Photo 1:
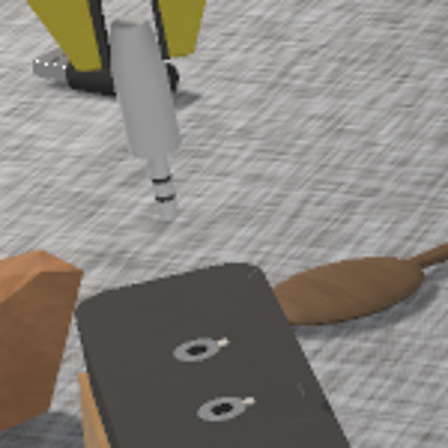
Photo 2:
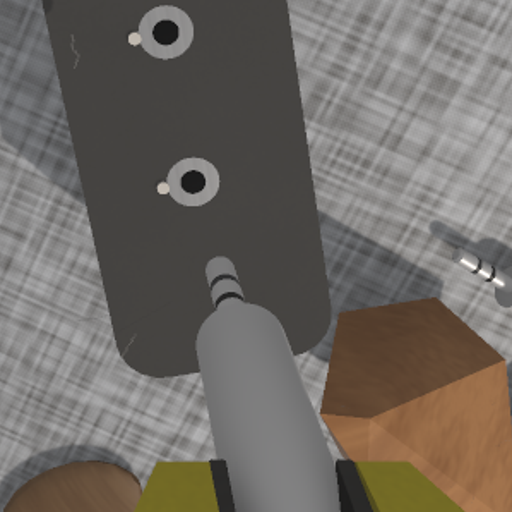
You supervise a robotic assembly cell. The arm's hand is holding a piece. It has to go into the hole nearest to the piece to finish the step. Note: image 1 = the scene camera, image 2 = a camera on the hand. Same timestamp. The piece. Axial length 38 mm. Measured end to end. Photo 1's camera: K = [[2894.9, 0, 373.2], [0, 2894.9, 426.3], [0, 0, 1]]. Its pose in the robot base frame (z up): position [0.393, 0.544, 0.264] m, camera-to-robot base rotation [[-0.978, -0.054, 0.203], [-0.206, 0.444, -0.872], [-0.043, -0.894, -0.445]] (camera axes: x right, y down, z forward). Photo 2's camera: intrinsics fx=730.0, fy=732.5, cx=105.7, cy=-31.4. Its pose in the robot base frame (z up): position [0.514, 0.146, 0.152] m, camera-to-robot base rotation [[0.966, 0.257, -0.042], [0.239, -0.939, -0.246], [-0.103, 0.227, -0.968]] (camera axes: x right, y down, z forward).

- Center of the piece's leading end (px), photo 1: (170, 219)
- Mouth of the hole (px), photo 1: (197, 350)
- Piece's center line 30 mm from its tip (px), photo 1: (137, 62)
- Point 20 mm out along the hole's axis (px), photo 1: (177, 250)
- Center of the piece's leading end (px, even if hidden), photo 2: (219, 267)
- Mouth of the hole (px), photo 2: (193, 182)
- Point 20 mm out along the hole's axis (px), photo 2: (210, 256)
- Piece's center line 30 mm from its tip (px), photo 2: (278, 475)
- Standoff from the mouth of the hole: 0.0275 m
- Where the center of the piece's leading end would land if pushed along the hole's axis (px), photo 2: (192, 162)
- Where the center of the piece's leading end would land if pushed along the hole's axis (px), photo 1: (197, 358)
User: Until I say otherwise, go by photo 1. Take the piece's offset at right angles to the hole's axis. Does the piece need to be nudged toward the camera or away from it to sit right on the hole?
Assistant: Away from it
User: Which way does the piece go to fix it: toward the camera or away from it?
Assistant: Away from the camera, 3.4 mm.
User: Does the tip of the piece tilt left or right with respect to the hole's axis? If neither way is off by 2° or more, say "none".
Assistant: none
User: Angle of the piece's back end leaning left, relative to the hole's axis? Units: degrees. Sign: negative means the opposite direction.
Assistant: 1
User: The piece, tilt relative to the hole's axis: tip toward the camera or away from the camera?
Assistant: Away
